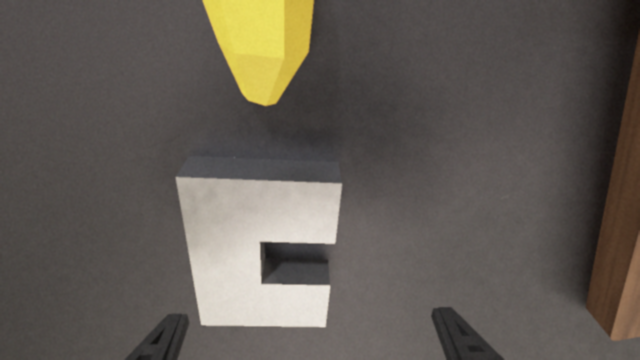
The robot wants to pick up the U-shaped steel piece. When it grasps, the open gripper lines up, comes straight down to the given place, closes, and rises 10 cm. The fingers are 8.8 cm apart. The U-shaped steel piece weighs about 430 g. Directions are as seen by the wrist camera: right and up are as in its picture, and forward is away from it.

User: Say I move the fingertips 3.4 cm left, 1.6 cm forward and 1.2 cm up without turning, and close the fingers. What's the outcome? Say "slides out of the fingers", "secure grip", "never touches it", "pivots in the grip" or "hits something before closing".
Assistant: secure grip

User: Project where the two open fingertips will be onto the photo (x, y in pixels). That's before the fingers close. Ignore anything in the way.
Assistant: (119, 271) and (336, 266)
